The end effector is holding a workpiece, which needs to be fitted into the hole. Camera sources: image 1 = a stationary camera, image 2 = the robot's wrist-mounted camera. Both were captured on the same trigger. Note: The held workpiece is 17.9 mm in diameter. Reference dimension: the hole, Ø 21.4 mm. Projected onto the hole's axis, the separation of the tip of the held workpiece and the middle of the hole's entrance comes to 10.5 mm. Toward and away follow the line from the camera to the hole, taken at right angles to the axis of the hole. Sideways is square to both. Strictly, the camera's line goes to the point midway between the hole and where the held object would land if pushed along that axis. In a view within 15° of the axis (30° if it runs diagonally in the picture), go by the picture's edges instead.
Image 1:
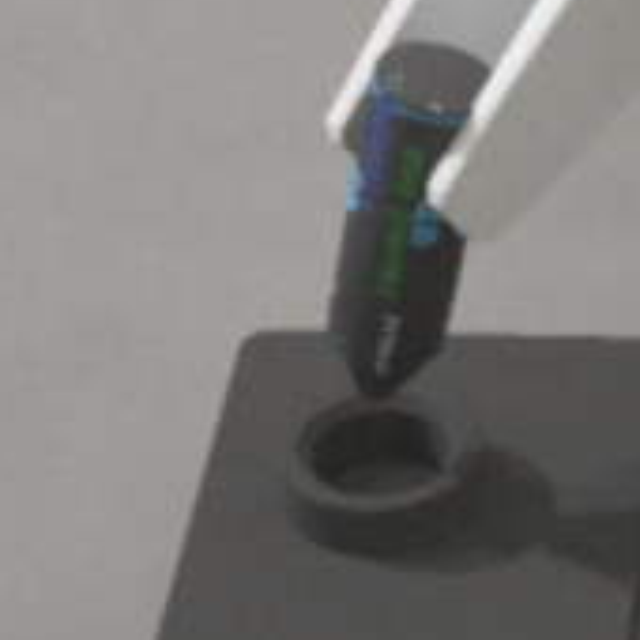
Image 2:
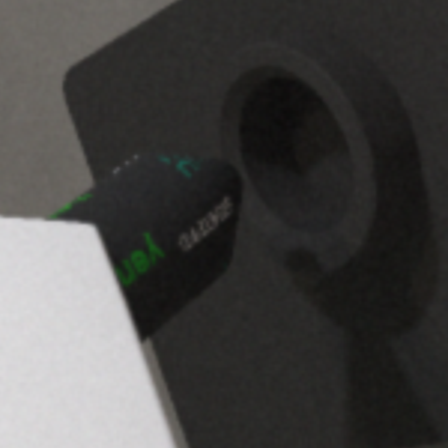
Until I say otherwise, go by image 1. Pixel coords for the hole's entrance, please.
(379, 443)
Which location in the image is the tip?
(374, 388)
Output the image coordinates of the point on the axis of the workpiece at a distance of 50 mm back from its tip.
(432, 97)
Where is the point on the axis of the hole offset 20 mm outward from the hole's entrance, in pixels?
(369, 334)
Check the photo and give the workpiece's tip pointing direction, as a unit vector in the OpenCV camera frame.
[-0.15, 0.70, 0.69]
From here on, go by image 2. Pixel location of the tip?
(225, 178)
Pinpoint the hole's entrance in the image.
(283, 158)
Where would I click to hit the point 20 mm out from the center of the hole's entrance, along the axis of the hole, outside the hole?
(172, 196)
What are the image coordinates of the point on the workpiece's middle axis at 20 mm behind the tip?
(128, 253)
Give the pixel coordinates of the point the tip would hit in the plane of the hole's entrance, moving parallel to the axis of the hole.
(282, 159)
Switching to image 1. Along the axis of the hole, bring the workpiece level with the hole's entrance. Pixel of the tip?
(379, 444)
